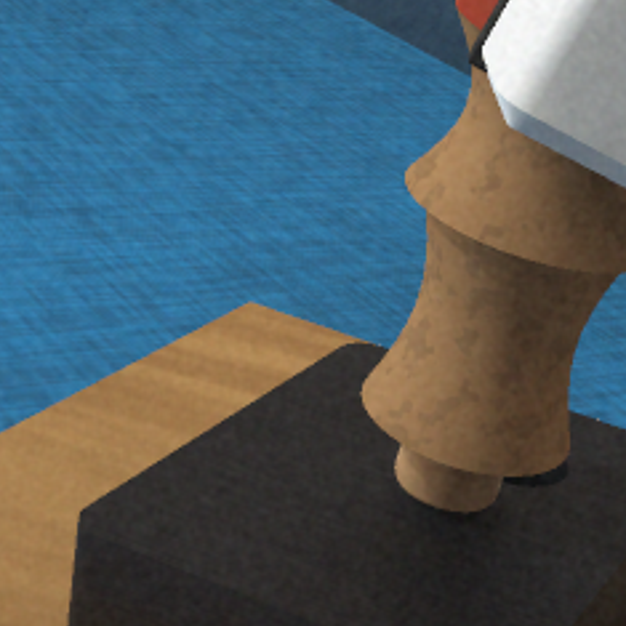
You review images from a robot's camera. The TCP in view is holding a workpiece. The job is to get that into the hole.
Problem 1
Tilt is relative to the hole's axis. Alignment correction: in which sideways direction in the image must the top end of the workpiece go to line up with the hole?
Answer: Left
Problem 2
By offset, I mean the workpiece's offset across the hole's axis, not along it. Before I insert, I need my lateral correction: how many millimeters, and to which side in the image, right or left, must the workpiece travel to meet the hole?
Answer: 5.0 mm, right
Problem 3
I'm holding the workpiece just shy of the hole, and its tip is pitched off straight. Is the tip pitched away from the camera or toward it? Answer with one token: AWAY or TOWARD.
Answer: AWAY
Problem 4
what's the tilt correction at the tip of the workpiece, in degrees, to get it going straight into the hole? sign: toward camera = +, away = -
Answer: +2°
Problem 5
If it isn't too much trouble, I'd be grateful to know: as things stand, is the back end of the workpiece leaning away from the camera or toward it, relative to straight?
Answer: Toward
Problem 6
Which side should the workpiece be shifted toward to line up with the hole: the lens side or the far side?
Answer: the far side
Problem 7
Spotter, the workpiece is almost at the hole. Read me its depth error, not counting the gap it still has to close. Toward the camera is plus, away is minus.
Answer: +8.2 mm
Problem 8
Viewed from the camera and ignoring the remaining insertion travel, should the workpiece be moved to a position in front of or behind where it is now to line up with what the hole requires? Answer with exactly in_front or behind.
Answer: behind
